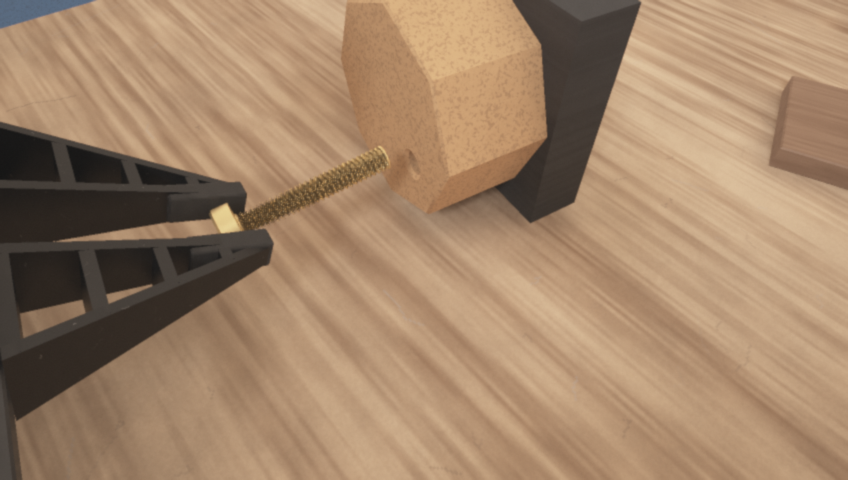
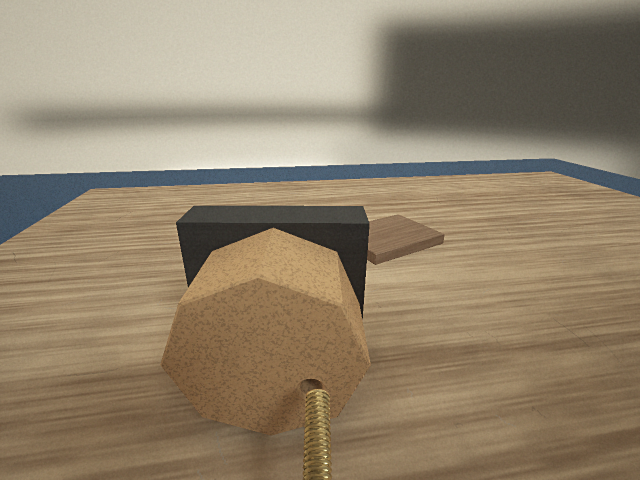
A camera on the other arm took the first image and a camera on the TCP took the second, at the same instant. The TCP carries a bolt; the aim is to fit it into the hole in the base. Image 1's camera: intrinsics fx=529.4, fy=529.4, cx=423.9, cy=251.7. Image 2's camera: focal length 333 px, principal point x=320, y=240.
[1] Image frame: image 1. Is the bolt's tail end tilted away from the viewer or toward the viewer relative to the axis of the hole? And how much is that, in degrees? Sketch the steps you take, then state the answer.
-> If it were straight, the bolt would be seen about 70° from end-on
It's seen about 75° from end-on
Its tail end leans 75 - 70 = 5° away from the viewer, so its tip points toward the viewer
Answer: 5° away
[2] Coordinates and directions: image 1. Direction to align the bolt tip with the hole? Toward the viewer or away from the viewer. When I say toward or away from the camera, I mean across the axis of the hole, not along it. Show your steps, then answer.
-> Image 1: tip at x=384, y=156, hole at x=411, y=164
Image 2: tip at x=317, y=395, hole at x=311, y=389
Let g be the gap along the axis, d the offset away from image 1's camera, and s the offset downward in image 1
s ≈ -5.3 mm
In image 1 it looks 7.0 mm out along the axis: 0.93 g + 0.37 d + 0.01 s = 7.0
In image 2 it looks 2.2 mm across the axis (right is positive): -0.69 d + 0.72 s = 2.2
Solving: g = 11.1 mm, d = -8.7 mm
Answer: Away
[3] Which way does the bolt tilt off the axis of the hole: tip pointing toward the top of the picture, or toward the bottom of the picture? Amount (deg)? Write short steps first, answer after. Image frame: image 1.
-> Tip at x=384, y=156
50 mm back along its center line: x=234, y=229
If it were straight, that would be at x=227, y=215
The difference has a component of 14.7 px toward the bottom of the picture
At about 3.57 px/mm, that's 14.7 / 3.57 = 4.1 mm
Its tail end leans asin(4.1 / 50) = 5° that way, so its tip points toward the top of the picture
Answer: 5° up
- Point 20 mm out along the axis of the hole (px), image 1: x=358, y=185
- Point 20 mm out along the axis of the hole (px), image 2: x=309, y=442
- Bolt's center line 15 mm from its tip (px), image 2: x=317, y=443
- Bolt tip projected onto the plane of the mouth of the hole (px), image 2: x=317, y=369
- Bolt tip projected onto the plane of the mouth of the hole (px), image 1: x=415, y=145
